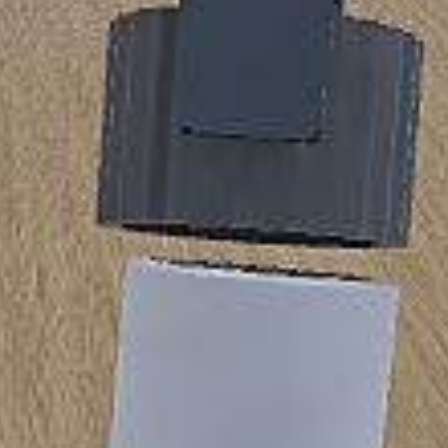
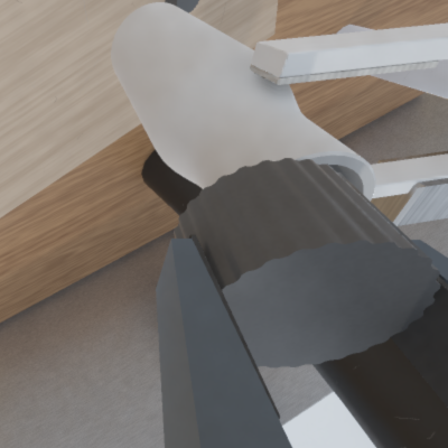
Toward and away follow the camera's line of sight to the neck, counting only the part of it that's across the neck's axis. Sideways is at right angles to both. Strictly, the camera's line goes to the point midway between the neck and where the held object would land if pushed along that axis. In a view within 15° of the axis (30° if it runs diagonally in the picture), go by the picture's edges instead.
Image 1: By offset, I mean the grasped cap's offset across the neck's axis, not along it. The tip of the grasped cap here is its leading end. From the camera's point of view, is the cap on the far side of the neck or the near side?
The far side
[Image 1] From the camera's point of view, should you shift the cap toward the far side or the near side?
The near side
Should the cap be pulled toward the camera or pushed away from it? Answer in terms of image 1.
pulled
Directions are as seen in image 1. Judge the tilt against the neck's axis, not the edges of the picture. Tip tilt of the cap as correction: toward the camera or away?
As correction, the tip should be tilted 3.5° away from the camera.
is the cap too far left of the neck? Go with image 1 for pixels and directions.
yes
